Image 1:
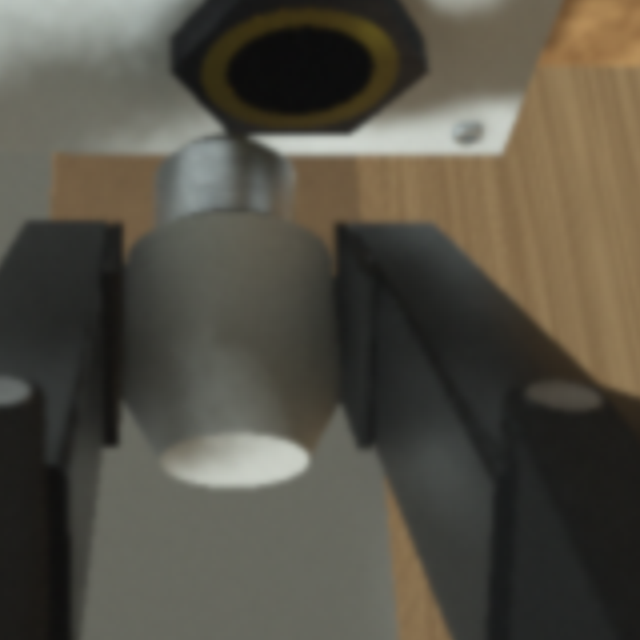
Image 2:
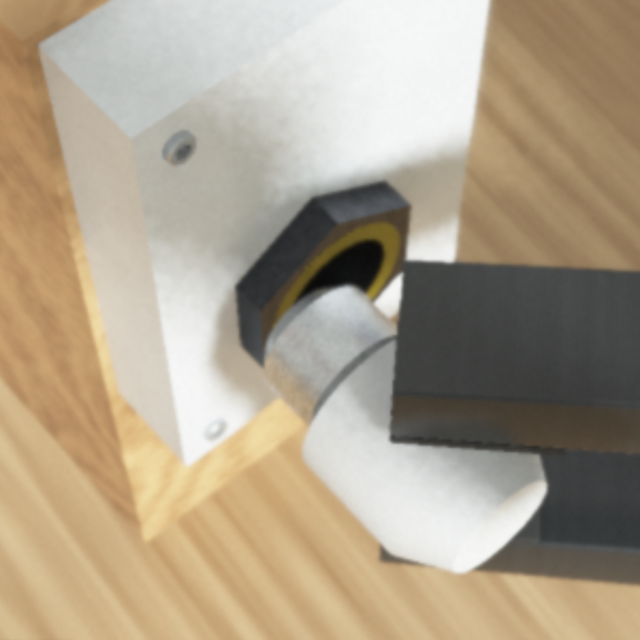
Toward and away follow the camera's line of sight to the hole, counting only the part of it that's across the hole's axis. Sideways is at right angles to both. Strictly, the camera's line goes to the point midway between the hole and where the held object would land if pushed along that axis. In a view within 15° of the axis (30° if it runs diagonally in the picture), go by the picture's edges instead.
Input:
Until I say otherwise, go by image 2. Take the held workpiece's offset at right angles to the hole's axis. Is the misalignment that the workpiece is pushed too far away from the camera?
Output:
No

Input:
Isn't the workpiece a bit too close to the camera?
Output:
Yes

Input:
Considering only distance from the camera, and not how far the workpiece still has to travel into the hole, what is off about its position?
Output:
It is too close to the camera

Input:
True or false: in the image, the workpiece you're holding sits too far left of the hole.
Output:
True

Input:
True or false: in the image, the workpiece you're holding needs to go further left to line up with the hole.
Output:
False

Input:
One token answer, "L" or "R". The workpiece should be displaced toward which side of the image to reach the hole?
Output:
R
